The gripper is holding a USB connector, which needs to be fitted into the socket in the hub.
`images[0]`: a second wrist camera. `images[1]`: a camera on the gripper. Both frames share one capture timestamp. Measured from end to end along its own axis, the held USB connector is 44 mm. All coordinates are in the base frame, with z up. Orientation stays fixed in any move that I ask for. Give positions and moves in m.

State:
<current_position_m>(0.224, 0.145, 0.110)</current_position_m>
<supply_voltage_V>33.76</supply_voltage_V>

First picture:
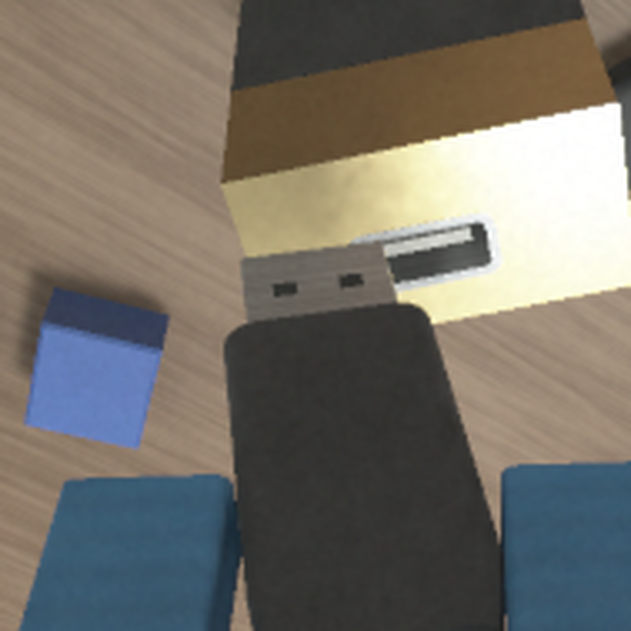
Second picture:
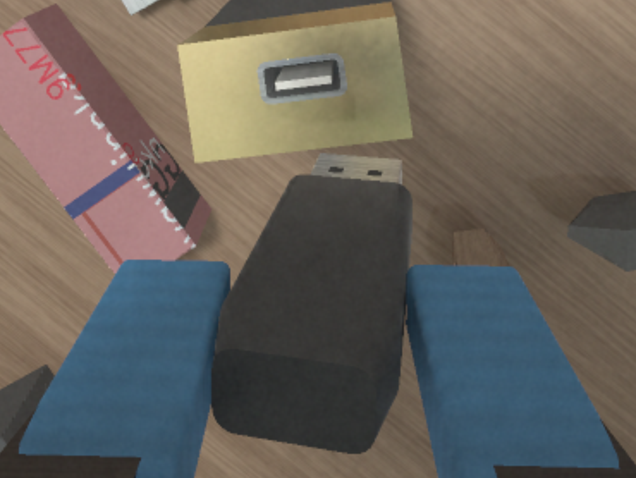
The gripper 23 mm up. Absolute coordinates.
(0.224, 0.145, 0.133)
